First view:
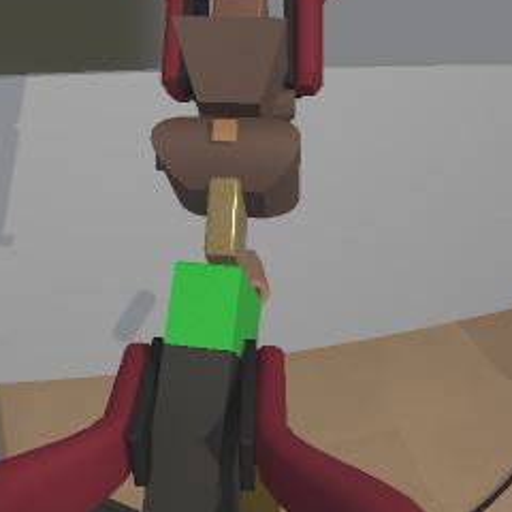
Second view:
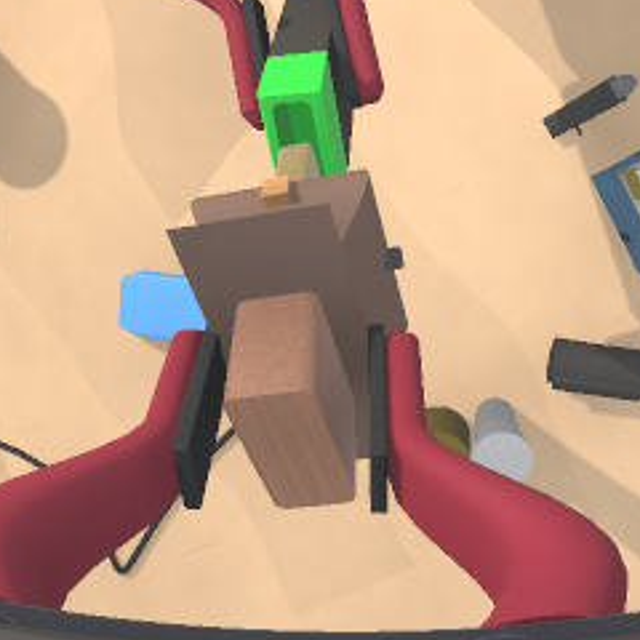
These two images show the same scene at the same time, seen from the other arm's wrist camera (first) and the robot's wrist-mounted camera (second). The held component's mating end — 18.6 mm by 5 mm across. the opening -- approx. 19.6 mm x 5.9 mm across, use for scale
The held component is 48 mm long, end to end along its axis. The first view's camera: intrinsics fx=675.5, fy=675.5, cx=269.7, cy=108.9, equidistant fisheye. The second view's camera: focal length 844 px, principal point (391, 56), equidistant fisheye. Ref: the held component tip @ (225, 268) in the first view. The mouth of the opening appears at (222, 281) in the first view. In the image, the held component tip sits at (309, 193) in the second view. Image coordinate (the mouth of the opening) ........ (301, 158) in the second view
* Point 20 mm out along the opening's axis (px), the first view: (237, 162)
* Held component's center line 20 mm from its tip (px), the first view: (233, 154)
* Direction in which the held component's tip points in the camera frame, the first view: [-0.05, 0.90, -0.44]
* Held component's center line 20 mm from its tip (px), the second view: (303, 281)
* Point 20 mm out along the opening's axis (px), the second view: (286, 243)
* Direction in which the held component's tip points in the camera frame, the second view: [-0.04, -0.45, 0.89]
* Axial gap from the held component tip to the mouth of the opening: 3.1 mm
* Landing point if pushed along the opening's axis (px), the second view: (311, 181)
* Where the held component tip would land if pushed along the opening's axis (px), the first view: (222, 287)
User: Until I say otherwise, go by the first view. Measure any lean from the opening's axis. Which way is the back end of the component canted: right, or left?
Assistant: It's canted left.
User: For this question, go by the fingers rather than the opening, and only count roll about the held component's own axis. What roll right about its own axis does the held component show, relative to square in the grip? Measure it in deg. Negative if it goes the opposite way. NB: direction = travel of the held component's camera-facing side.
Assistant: +11.2
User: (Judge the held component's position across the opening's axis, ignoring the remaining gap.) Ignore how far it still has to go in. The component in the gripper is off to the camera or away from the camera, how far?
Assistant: Away from the camera, 4.4 mm.
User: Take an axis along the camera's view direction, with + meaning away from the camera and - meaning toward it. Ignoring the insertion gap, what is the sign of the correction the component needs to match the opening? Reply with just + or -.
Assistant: -
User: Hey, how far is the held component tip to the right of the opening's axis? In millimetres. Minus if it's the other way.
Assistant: +0.1
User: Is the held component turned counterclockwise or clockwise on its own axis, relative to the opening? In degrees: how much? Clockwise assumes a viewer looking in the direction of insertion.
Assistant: 4.4° counterclockwise
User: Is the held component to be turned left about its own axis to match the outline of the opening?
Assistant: Yes
